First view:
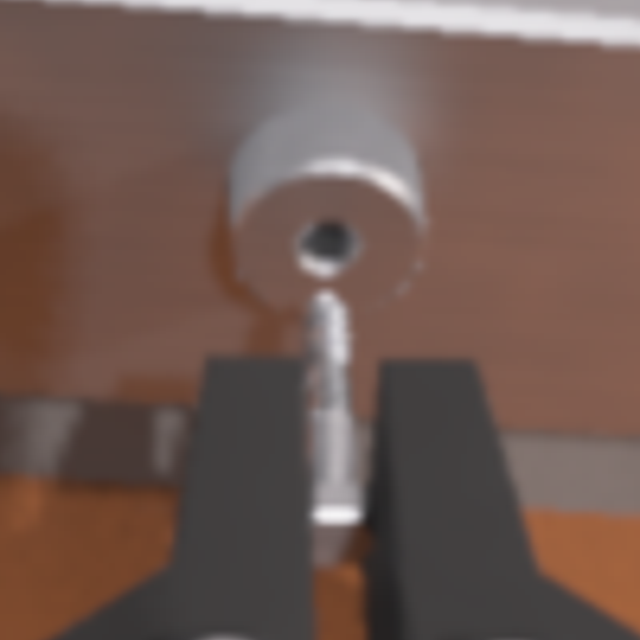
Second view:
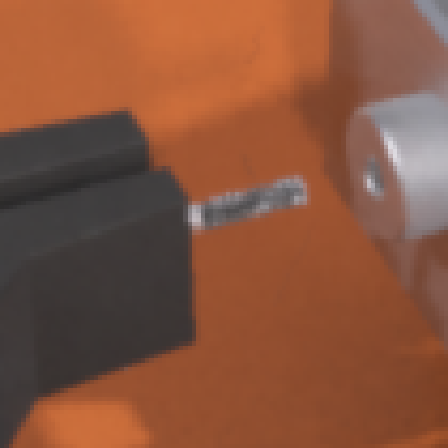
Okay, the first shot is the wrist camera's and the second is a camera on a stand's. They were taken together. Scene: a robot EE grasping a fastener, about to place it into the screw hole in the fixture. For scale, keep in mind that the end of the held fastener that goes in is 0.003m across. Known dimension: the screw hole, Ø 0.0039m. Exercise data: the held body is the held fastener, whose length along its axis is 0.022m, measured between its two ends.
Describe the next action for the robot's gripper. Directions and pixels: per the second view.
It's lined up and straight, so guide it straight in.
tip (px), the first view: (323, 312)
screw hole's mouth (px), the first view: (328, 246)
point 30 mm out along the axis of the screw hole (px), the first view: (353, 550)
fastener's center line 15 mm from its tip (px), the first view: (332, 466)
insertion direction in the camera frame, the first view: [0.00, -0.66, 0.75]
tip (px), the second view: (301, 190)
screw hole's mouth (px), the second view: (373, 176)
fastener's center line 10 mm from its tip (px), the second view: (207, 215)
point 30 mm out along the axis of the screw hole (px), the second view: (92, 250)
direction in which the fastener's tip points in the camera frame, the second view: [0.94, -0.24, 0.26]
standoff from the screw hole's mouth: 8 mm
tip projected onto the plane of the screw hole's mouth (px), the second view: (370, 171)
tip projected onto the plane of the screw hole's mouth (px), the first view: (318, 245)

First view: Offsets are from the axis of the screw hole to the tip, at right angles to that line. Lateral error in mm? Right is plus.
-1 mm

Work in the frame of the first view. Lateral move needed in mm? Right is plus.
1 mm
